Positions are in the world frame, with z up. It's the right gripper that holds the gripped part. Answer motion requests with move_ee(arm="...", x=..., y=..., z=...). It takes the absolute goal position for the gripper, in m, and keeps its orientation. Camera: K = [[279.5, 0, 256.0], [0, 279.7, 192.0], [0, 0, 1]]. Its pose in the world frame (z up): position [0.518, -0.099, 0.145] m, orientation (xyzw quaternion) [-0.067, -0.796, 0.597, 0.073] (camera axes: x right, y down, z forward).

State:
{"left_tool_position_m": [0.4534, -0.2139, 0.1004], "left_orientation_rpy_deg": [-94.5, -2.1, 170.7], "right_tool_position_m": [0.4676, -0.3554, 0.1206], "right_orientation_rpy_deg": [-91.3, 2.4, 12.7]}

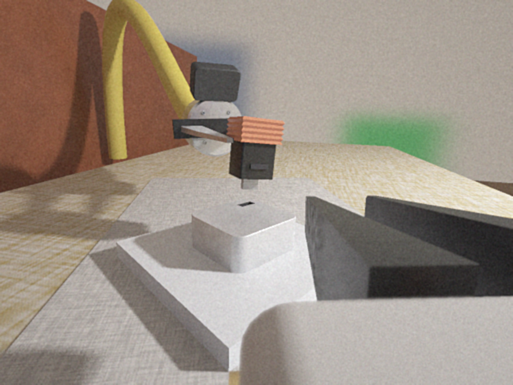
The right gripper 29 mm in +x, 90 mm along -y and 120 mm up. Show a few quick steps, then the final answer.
Now at [0.4676, -0.3554, 0.1206]
Move by [0.0290, -0.0900, 0.1200]
x: 0.4676 + 0.0290 = 0.4966
y: -0.3554 - 0.0900 = -0.4454
z: 0.1206 + 0.1200 = 0.2406
Final answer: move_ee(arm="right", x=0.4966, y=-0.4454, z=0.2406)
